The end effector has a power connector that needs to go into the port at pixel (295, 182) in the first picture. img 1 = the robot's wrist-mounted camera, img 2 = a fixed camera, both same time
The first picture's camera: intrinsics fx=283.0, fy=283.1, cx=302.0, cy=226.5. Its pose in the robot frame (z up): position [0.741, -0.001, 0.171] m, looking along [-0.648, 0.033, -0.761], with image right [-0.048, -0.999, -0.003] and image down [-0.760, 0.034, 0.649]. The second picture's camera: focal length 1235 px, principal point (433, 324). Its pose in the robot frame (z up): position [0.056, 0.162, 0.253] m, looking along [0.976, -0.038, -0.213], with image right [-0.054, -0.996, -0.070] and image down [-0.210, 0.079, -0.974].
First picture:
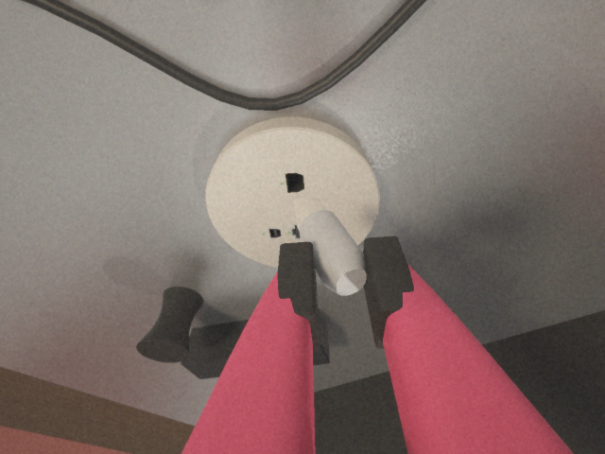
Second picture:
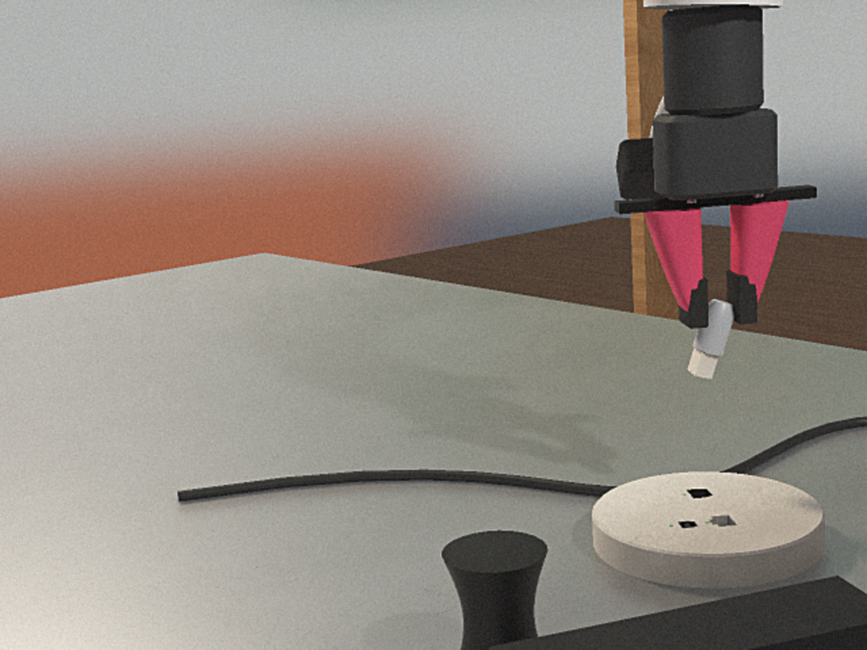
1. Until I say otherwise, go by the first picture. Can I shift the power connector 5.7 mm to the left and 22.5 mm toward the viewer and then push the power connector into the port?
No. That move goes the wrong way. Swing the power connector's tail end 19 degrees to the left and 3 degrees away from the viewer, pivoting on its tip. Shift the power connector 5.7 mm to the left and 22.5 mm away from the viewer. Then slide it straight in.
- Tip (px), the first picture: (306, 209)
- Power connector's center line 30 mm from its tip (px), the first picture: (337, 260)
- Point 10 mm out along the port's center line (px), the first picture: (294, 192)
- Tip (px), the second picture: (699, 375)
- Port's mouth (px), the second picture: (699, 493)
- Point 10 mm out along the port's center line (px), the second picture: (699, 474)
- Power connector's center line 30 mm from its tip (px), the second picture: (716, 320)
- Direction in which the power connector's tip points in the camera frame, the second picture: [-0.26, 0.95, 0.17]
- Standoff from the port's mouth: 56.6 mm
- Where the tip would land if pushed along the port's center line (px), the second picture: (702, 477)
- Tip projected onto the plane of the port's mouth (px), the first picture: (305, 148)
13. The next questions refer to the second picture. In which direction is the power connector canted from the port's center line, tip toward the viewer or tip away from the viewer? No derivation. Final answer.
Toward
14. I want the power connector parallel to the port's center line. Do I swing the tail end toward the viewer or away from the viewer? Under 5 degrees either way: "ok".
Toward
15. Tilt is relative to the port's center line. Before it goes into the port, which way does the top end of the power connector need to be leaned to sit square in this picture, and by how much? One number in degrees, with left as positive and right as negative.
18°
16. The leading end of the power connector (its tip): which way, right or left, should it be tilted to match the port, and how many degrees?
Right, 18°
